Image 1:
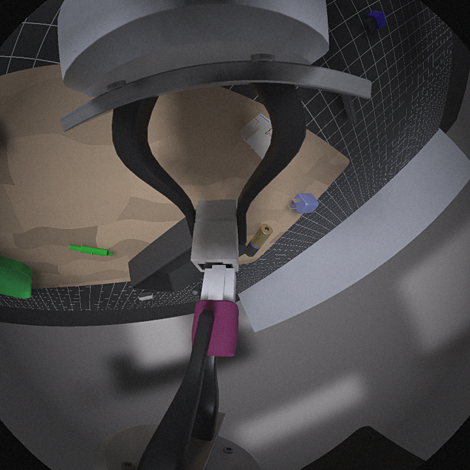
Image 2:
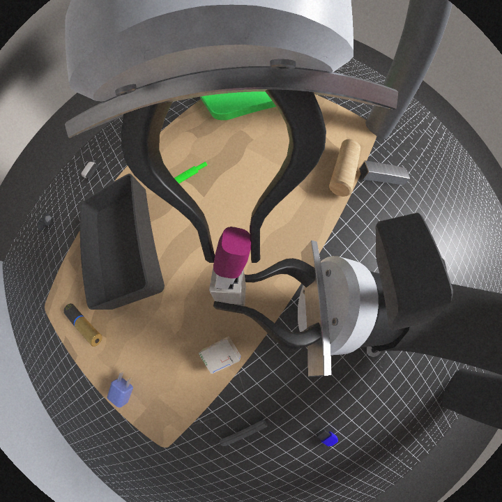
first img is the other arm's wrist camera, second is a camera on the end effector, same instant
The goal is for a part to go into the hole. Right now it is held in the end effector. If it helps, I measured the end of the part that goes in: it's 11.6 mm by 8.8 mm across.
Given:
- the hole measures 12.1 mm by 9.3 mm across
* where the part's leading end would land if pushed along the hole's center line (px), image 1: [221, 268]
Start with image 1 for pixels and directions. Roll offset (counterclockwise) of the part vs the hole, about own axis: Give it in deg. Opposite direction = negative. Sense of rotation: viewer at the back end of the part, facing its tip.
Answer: 2
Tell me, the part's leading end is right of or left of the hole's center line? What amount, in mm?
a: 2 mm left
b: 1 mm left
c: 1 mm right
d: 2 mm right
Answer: d
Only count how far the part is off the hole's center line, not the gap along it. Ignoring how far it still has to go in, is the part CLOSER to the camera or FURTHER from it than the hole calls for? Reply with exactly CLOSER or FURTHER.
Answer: FURTHER
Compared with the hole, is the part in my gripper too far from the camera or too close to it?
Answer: It's too far from the camera.
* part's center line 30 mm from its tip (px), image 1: [214, 347]
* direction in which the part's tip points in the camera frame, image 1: [0.04, -0.70, 0.72]
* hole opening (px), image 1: [216, 266]
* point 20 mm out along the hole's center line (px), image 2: [220, 255]
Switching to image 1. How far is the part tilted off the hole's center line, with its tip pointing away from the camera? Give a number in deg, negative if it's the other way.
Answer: 19
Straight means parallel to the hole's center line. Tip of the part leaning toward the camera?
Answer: No
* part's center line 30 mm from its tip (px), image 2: [235, 243]
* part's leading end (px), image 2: [222, 278]
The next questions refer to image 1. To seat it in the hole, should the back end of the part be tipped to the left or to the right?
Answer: right
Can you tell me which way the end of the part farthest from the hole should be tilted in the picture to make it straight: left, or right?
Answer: Right
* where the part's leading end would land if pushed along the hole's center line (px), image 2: [222, 280]
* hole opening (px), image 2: [226, 277]
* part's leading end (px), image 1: [221, 272]
